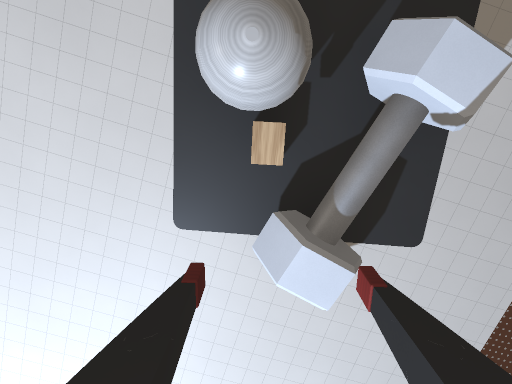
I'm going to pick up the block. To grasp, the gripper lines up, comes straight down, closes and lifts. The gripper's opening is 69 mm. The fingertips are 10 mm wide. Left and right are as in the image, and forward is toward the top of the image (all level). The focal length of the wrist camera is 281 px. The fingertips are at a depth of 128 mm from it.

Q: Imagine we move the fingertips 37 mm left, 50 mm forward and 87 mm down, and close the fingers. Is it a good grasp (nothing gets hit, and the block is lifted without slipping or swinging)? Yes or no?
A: No
